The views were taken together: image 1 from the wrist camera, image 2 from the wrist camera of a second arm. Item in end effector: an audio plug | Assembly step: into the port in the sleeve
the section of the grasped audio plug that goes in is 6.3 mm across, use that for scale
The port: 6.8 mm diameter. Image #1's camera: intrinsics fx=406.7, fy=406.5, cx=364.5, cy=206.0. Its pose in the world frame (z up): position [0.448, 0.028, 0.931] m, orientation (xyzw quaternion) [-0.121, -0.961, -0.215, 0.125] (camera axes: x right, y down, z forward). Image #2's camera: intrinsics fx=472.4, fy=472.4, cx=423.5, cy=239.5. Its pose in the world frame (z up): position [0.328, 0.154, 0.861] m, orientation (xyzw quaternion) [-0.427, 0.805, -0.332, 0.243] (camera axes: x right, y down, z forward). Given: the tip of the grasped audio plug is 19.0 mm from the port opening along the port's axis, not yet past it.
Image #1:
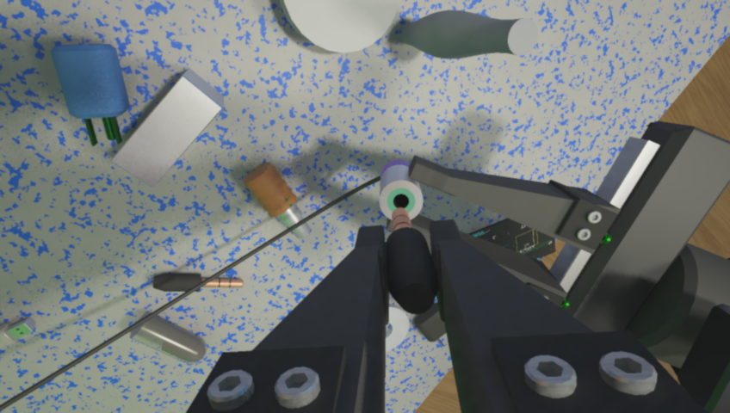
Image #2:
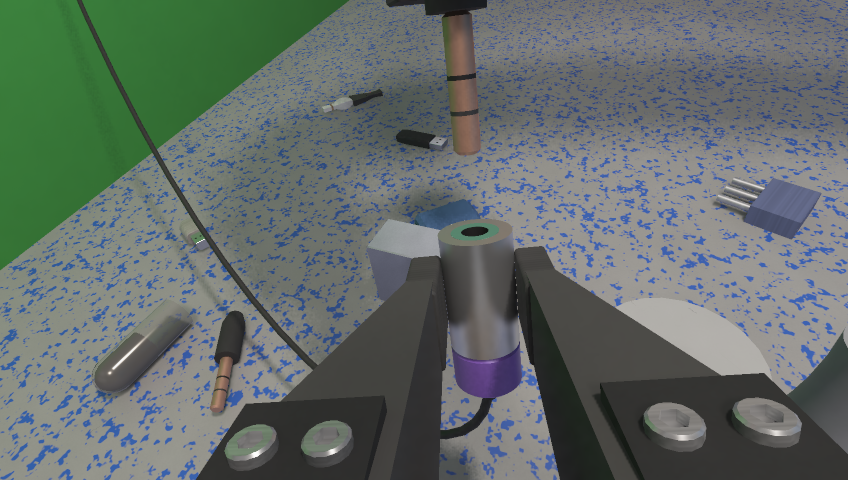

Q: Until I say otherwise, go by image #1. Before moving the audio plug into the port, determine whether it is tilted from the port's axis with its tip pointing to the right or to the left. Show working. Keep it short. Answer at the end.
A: Tip at x=399, y=215
50 mm back along its center line: x=412, y=277
If it were straight, that would be at x=406, y=278
The difference has a component of 5.9 px to the right
At about 3.89 px/mm, that's 5.9 / 3.89 = 1.5 mm
Its back end leans asin(1.5 / 50) = 2° that way, so its tip points to the left
Final answer: left
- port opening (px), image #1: x=401, y=201
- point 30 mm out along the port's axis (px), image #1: x=404, y=226
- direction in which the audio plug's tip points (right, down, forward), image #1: [0.02, -0.30, 0.95]
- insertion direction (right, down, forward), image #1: [0.05, -0.31, 0.95]
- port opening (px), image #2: x=474, y=231
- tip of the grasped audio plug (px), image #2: x=467, y=153
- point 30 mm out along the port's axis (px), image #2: x=462, y=105
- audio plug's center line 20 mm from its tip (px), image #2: x=460, y=62
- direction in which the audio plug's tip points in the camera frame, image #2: [0.11, 0.92, 0.38]
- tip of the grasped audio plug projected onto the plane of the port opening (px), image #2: x=474, y=229
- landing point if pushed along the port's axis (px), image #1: x=398, y=200
